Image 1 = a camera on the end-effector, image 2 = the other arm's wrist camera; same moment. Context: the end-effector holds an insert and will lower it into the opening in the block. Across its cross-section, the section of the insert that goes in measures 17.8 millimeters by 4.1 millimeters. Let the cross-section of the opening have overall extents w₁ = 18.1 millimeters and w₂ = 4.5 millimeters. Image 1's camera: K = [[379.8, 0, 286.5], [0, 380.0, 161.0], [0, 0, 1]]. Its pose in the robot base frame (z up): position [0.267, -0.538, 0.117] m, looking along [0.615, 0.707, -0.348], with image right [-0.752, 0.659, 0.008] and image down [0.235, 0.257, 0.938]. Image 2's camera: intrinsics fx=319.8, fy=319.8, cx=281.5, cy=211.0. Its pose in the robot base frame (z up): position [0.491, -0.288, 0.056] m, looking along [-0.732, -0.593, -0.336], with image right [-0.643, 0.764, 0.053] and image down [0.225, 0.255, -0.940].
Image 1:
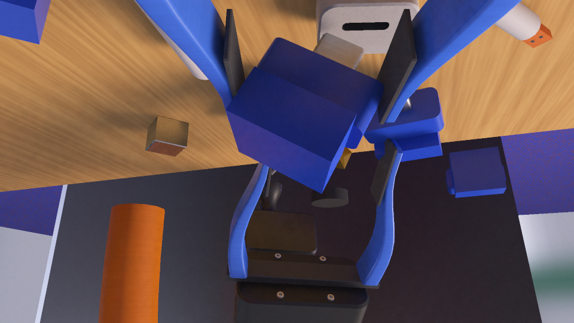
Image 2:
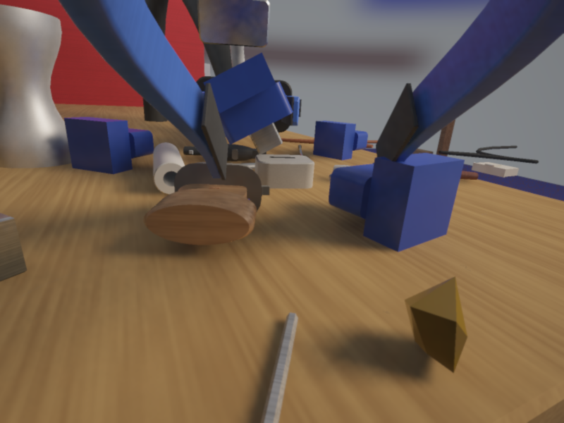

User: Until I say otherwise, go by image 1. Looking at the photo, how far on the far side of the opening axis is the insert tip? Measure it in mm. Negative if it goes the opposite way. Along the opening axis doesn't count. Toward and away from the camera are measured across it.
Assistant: 0.5
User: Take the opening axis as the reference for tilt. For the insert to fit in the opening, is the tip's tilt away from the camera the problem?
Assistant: Yes
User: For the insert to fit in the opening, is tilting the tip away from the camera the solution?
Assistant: No
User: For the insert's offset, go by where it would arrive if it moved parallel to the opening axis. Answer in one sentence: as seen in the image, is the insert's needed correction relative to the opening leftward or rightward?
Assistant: Its needed correction is rightward.
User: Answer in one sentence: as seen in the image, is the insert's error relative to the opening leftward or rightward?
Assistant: Its error is leftward.
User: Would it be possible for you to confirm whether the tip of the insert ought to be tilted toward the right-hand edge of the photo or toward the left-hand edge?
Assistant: It ought to be tilted toward the left-hand edge.
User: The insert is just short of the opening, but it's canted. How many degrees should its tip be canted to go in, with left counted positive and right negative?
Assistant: +27.9°
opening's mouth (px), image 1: (365, 26)
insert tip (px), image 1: (344, 43)
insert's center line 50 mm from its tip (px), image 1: (282, 148)
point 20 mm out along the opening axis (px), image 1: (369, 70)
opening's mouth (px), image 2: (282, 157)
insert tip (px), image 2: (271, 148)
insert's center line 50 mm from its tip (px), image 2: (234, 75)
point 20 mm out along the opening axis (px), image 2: (284, 127)
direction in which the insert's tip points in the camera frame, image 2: [0.43, 0.82, 0.37]
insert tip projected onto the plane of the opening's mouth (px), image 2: (270, 157)
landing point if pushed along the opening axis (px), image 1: (343, 30)
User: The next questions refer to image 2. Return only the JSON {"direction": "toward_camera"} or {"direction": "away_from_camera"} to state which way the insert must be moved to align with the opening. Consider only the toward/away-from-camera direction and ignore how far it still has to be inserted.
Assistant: {"direction": "away_from_camera"}
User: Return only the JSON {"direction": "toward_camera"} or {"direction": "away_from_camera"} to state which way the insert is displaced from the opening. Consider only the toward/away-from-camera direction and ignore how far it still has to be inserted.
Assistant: {"direction": "toward_camera"}
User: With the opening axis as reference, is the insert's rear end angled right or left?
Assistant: left
